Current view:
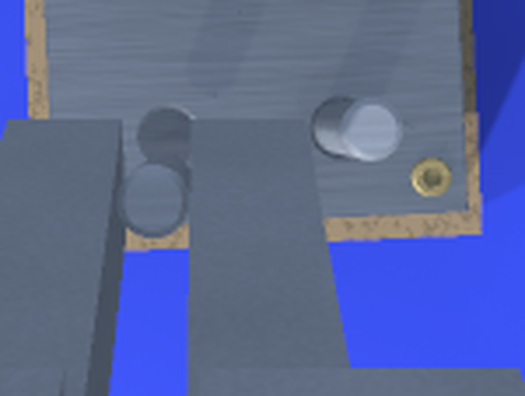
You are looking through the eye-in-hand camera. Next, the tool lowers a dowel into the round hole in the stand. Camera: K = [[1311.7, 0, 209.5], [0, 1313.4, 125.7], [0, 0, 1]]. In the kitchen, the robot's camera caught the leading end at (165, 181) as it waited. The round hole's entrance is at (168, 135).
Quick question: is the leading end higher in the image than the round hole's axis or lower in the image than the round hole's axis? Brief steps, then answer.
Leading end at (165, 181), round hole at (168, 135)
Gap along the axis ≈ 12.5 mm
Pushed straight in, it lands at (167, 177)
Its miss has a component of 41.5 px down in the image
Scale that way ≈ 6.78 px/mm
Offset = 41.5 / 6.78 = 6.1 mm
So: lower

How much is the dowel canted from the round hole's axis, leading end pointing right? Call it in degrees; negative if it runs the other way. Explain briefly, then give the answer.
Leading end at (165, 181)
30 mm back along its center line: (158, 193)
If it were straight, that would be at (158, 193)
The difference has a component of 0.0 px left
At about 8.67 px/mm, that's 0.0 / 8.67 = 0.0 mm
Its back end leans asin(0.0 / 30) = 0° that way
So: 0

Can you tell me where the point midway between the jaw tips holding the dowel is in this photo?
(158, 174)

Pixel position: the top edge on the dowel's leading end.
(165, 159)

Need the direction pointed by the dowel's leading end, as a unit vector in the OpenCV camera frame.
[-0.01, 0.00, 1.00]

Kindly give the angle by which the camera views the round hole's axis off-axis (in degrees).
2

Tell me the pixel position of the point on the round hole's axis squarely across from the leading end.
(166, 136)
